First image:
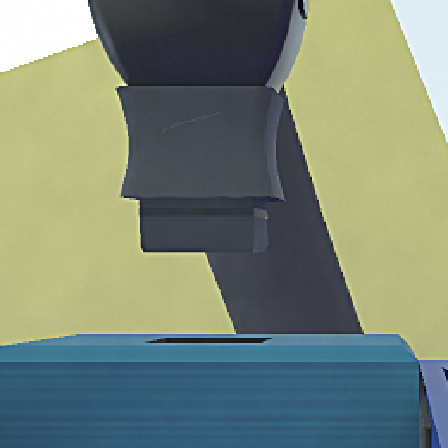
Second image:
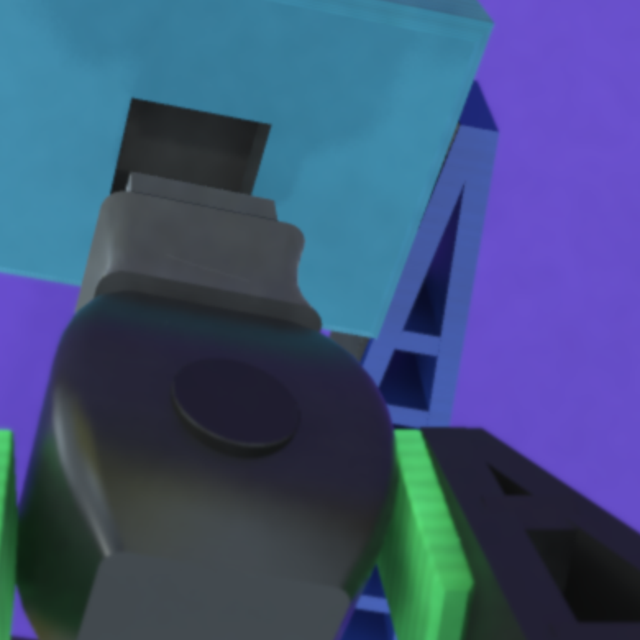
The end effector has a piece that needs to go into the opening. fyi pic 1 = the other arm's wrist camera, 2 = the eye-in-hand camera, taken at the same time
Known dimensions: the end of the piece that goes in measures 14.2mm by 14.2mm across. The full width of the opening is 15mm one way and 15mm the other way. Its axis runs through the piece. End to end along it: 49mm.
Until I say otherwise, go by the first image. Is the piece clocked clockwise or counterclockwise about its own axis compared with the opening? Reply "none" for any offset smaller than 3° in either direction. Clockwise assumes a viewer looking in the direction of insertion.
none
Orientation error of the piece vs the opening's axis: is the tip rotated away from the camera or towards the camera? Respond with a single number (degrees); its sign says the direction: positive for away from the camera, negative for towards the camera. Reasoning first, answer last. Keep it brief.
If it were straight, the piece would be seen about 92° from end-on
It's seen about 89° from end-on
Its tail end leans 92 - 89 = 3° towards the camera, so its tip points away from the camera
So: 3
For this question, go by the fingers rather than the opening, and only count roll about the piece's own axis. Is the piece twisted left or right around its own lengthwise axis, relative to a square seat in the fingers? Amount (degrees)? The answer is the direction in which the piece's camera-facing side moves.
left, 12°
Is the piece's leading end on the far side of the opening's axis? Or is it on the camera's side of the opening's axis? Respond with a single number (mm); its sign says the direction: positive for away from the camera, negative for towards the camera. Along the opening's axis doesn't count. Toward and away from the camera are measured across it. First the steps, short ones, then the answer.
The first image: tip at (207,251), opening at (211,340)
The second image: tip at (184,243), opening at (185,174)
Let g be the gap along the axis, d the offset away from the first image's camera, and s the offset to the right in the first image
s ≈ -0.4 mm
In the first image it looks 11.5 mm out along the axis: 1.0 g + 0.04 d = 11.5
In the second image it looks 6.8 mm out along the axis: 0.45 g - 0.88 d + 0.14 s = 6.8
Solving: g = 11.6 mm, d = -1.9 mm
So: -1.9
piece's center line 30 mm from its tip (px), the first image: (201,12)
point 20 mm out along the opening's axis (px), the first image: (209,188)
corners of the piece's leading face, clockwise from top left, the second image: (133,172), (269,199), (232,309), (104,285)
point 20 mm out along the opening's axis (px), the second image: (193,270)
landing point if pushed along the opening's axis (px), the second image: (180,189)
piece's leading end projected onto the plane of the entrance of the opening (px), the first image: (208,340)
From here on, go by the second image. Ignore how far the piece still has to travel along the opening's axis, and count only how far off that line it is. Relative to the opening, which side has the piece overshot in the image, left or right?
Left
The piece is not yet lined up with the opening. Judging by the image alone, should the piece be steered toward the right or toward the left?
Toward the right
